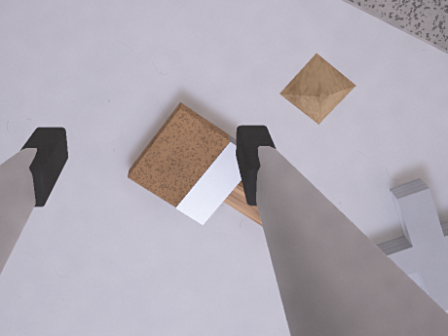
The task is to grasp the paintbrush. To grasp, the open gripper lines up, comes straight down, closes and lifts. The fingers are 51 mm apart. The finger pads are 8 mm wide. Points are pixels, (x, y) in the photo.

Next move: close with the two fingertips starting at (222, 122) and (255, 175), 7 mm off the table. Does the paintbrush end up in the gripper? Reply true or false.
false
